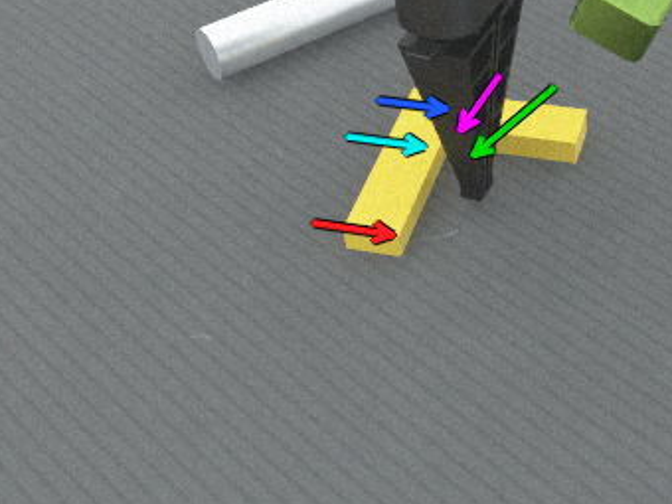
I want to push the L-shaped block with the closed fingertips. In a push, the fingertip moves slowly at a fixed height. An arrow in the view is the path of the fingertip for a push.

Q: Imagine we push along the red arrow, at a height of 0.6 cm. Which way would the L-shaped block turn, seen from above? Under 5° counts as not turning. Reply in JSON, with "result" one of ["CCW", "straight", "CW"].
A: {"result": "CCW"}
